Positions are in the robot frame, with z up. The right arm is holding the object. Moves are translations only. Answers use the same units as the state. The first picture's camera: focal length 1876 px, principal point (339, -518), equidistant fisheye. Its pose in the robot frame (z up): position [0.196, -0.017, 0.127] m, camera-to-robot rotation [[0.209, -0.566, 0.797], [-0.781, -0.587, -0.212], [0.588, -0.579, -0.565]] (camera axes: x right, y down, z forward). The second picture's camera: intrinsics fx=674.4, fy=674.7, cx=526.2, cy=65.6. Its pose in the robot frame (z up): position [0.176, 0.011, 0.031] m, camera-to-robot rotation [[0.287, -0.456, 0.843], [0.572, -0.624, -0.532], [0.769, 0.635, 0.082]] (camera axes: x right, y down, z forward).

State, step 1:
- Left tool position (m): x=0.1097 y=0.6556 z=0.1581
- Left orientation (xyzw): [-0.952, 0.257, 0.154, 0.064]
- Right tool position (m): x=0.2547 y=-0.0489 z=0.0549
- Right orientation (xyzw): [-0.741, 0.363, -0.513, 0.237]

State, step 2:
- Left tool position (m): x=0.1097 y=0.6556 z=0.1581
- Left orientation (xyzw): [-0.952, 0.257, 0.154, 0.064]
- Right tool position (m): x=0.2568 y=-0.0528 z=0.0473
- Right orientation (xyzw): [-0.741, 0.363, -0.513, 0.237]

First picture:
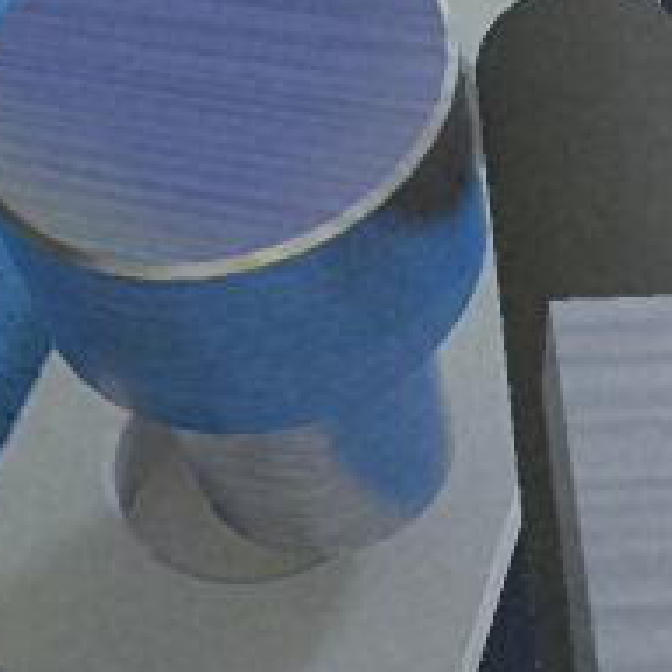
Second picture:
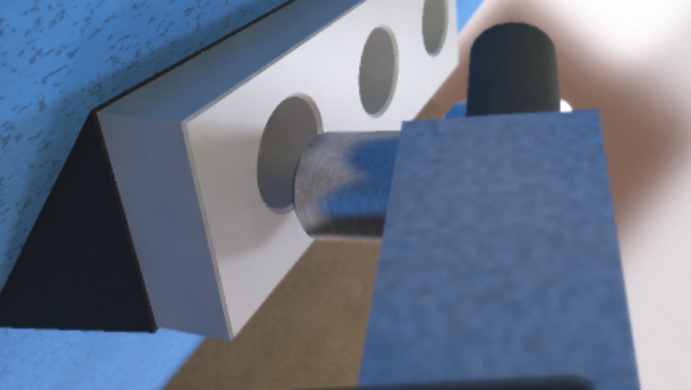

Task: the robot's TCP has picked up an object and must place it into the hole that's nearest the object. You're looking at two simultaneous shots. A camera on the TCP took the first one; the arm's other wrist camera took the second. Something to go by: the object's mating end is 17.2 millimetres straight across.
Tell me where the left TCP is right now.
x=0.1097 y=0.6556 z=0.1581
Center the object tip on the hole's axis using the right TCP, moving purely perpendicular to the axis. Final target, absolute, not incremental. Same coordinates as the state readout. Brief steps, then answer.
Now at x=0.2568 y=-0.0528 z=0.0473
Move by x=-0.0001 y=0.0047 z=-0.0037
x: 0.2568 - 0.0001 = 0.2567
y: -0.0528 + 0.0047 = -0.0481
z: 0.0473 - 0.0037 = 0.0436
Final answer: x=0.2567 y=-0.0481 z=0.0436
